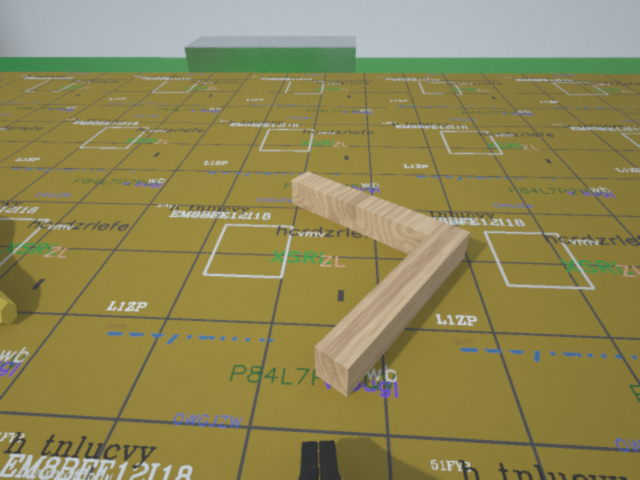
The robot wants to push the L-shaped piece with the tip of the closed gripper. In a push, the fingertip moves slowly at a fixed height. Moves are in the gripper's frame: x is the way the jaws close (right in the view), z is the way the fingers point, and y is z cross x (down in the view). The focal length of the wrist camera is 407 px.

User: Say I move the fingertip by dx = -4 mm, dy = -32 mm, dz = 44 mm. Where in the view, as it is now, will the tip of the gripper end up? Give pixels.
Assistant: [304, 323]

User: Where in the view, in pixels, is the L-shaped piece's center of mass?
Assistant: [379, 249]

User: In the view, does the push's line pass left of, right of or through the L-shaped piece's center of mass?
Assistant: Left of it

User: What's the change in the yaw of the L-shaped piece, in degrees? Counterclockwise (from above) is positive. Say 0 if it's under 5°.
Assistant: -7
